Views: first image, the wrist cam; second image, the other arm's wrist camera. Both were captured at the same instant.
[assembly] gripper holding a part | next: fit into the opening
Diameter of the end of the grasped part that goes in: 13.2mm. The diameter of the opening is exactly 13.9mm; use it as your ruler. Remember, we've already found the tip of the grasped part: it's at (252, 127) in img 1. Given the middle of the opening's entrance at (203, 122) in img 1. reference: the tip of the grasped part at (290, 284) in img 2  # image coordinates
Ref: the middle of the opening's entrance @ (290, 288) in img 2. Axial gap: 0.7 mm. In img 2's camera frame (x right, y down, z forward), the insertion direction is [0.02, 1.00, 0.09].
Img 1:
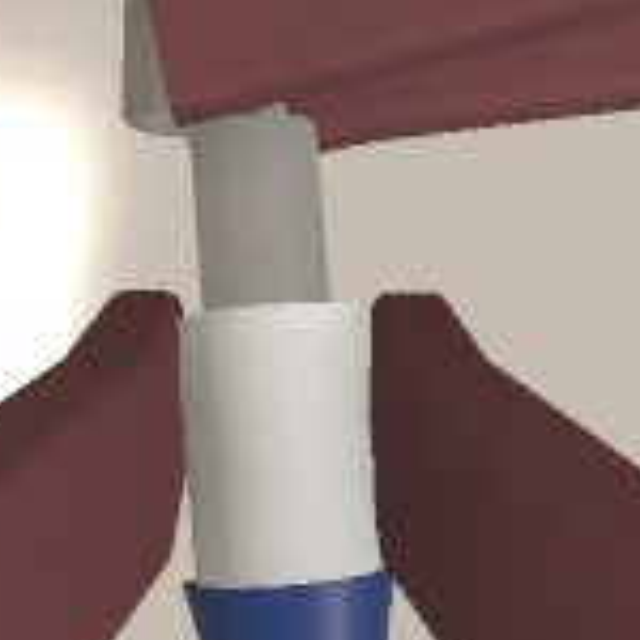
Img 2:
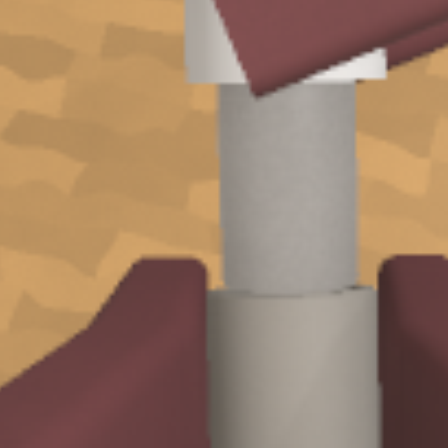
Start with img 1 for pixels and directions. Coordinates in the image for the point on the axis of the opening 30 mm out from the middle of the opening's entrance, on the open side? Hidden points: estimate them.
(200, 410)
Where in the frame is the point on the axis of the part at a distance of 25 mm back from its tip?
(271, 367)
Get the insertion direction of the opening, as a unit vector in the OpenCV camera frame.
[0.00, -1.00, 0.04]
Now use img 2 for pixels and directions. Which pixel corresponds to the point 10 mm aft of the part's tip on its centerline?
(288, 180)
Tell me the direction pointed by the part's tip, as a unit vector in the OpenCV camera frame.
[0.02, 0.98, 0.18]
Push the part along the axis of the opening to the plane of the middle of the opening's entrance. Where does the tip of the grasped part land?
(291, 291)
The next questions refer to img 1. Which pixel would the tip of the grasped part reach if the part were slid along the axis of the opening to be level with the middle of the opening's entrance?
(252, 121)
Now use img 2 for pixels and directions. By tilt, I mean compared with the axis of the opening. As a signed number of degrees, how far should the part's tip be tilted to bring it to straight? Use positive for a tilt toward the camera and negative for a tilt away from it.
+5°
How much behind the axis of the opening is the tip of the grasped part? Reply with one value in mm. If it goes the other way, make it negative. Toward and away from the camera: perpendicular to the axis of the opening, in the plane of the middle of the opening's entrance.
-5.1
